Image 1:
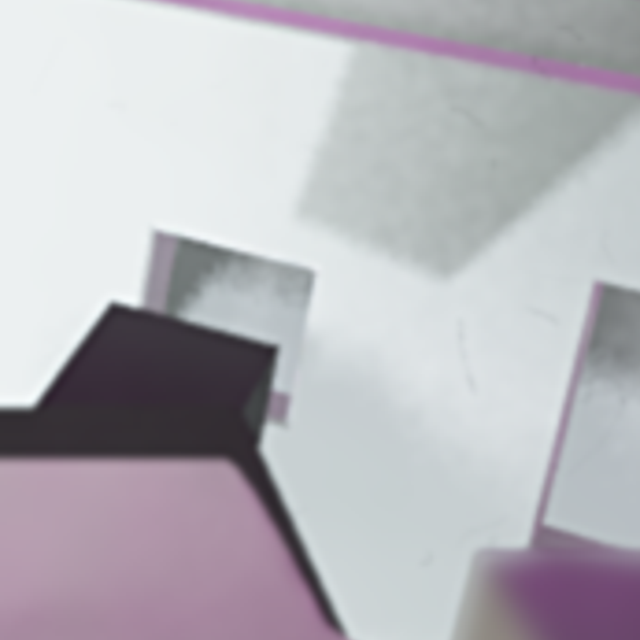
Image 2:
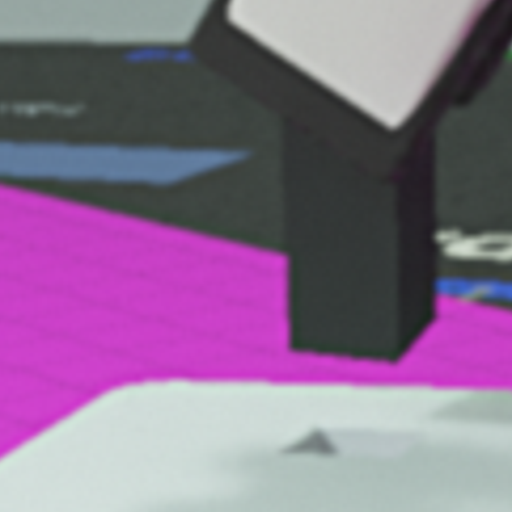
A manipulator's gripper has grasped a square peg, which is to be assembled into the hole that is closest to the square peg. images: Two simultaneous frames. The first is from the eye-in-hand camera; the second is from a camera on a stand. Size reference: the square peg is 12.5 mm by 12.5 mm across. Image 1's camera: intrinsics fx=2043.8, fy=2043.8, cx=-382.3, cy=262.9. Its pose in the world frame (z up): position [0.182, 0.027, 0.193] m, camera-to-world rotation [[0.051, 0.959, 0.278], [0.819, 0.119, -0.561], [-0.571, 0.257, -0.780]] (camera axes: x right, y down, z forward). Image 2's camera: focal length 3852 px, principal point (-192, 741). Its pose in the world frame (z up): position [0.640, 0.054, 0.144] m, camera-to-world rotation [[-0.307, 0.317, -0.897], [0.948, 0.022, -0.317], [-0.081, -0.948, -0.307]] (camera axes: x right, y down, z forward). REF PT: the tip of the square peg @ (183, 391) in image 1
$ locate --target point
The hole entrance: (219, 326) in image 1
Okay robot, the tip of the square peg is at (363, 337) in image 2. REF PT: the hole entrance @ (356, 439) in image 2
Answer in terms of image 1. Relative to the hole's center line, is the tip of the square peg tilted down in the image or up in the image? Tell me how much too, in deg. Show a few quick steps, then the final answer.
Tip at (183, 391)
10 mm back along its center line: (140, 460)
If it were straight, that would be at (132, 435)
The difference has a component of 23.5 px down in the image
At about 13.15 px/mm, that's 23.5 / 13.15 = 1.8 mm
Its back end leans asin(1.8 / 10) = 10° that way, so its tip points up in the image
=> 10 degrees up
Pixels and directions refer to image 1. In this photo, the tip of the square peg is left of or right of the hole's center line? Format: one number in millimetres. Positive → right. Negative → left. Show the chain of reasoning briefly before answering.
Tip at (183, 391), hole at (219, 326)
Gap along the axis ≈ 11.7 mm
Pushed straight in, it lands at (236, 346)
Its miss has a component of 19.4 px right
Scale that way ≈ 12.75 px/mm
Offset = 19.4 / 12.75 = 1.5 mm
=> +1.5
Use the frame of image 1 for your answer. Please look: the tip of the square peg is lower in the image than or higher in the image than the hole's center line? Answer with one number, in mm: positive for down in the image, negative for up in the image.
+1.4
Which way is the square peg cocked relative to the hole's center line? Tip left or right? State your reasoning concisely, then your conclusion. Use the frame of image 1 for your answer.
Tip at (183, 391)
10 mm back along its center line: (140, 460)
If it were straight, that would be at (132, 435)
The difference has a component of 8.5 px right
At about 14.01 px/mm, that's 8.5 / 14.01 = 0.6 mm
Its back end leans asin(0.6 / 10) = 3° that way, so its tip points left
=> Left
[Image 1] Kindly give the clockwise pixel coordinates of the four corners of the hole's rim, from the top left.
(154, 229), (315, 270), (285, 423), (129, 377)
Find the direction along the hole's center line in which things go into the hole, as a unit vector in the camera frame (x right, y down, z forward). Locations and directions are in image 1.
[0.57, -0.26, 0.78]
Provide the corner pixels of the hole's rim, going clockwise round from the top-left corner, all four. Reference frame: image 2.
(281, 452), (319, 424), (431, 427), (395, 456)
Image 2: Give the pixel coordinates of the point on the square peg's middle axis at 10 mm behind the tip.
(361, 251)
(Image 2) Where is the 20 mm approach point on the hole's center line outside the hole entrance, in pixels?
(349, 259)
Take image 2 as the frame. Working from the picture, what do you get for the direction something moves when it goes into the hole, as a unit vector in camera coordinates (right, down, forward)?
[0.08, 0.95, 0.31]
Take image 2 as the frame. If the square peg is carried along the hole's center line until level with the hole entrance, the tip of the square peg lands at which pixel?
(367, 442)
